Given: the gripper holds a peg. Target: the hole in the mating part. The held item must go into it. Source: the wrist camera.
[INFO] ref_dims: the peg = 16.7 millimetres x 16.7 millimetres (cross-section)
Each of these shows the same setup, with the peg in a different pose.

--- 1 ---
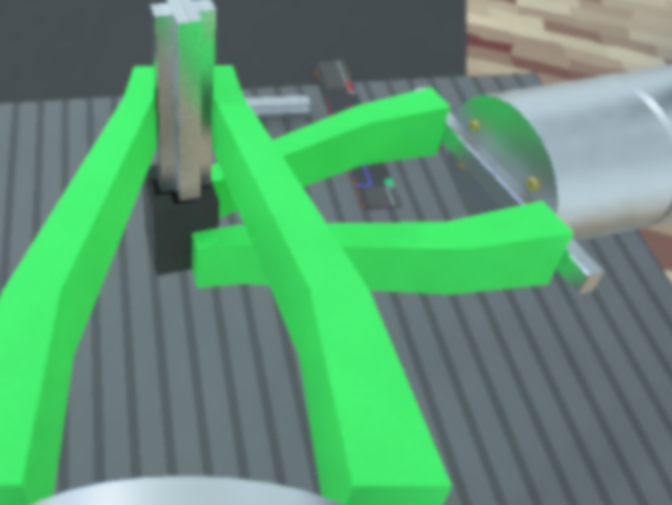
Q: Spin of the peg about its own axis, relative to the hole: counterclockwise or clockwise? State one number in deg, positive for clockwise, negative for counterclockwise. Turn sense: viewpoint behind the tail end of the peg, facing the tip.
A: 0
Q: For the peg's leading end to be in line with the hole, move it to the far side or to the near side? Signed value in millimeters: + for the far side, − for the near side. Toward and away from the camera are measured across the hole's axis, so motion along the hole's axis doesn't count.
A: -0.4

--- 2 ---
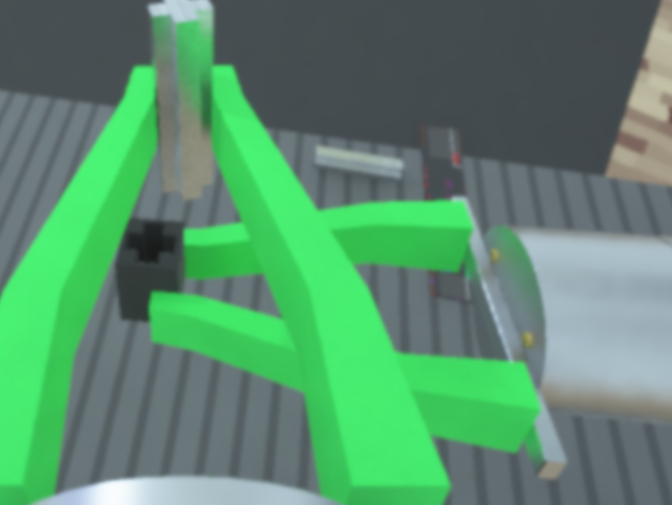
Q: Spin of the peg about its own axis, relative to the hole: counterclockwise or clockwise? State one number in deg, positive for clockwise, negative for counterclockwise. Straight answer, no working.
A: -19
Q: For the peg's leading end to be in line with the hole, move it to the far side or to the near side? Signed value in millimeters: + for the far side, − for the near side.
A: -1.6

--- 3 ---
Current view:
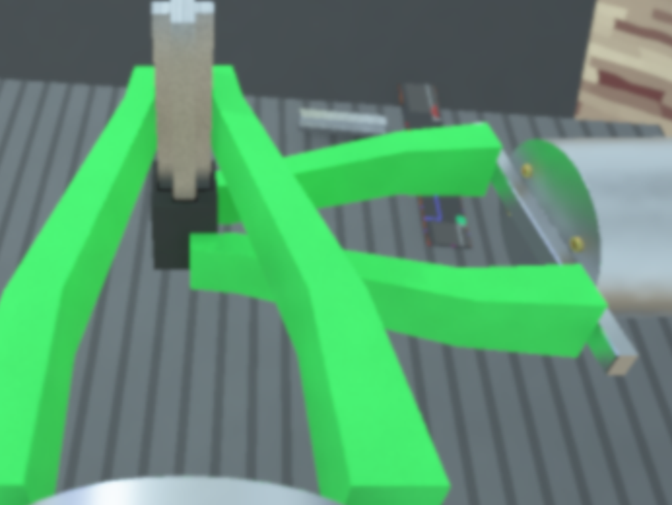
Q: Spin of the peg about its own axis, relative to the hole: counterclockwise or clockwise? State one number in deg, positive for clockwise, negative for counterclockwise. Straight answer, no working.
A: 0
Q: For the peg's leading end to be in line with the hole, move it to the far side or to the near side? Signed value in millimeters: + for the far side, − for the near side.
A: 0.0

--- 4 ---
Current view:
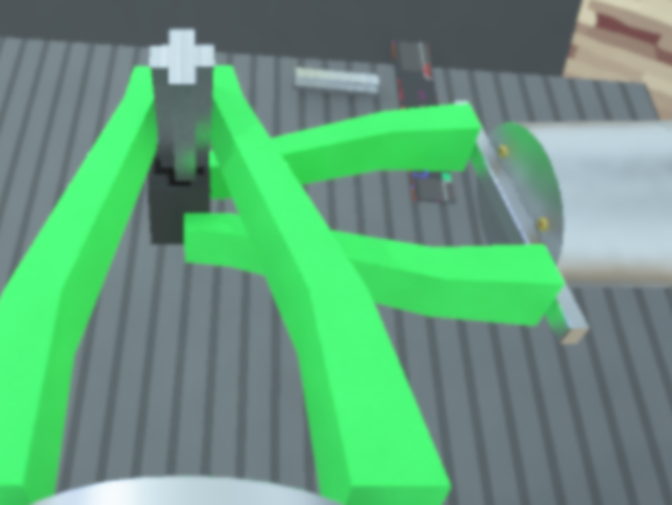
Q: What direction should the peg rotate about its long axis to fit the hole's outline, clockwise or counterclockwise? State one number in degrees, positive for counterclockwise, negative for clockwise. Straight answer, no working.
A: 0
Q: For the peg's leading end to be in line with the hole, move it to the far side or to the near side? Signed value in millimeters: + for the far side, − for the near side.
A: -0.5

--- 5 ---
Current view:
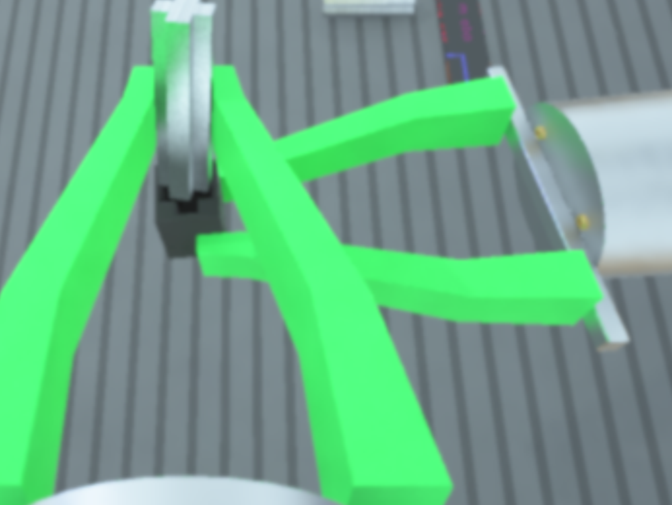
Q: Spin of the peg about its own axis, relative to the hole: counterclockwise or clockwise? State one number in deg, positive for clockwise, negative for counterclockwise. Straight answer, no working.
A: 12

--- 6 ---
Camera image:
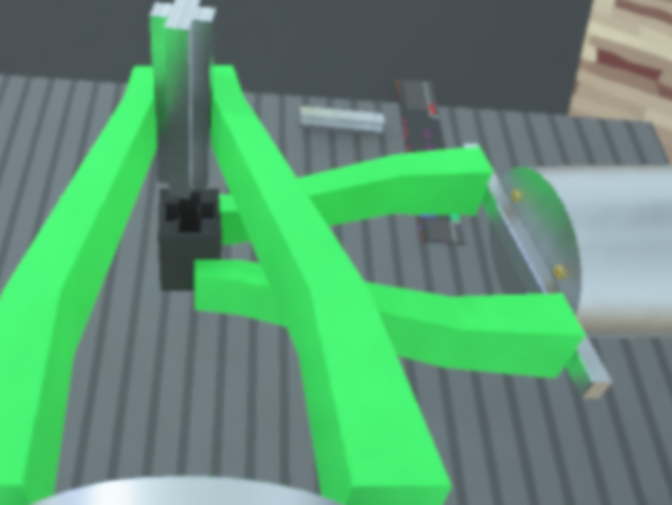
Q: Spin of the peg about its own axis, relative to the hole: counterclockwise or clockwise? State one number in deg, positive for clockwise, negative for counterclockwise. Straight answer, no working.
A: 12
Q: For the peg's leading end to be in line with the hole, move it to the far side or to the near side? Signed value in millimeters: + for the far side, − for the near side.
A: -0.1

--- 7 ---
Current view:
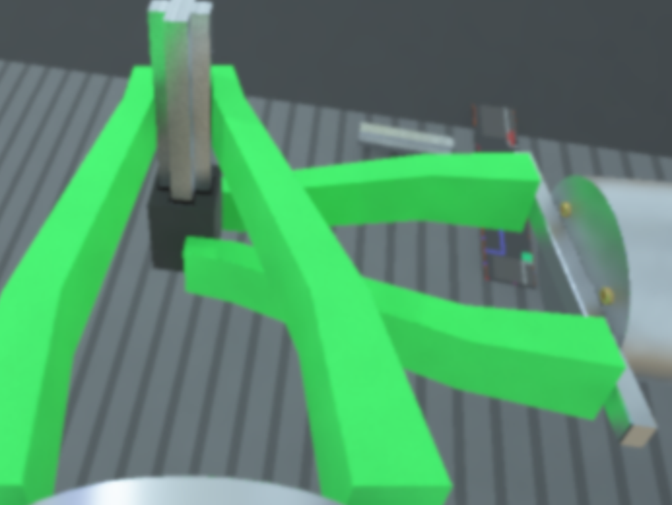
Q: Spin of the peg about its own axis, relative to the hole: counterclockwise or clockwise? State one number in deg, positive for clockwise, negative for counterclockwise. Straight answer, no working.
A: 0
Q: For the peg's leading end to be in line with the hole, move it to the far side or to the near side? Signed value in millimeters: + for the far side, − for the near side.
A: -0.5
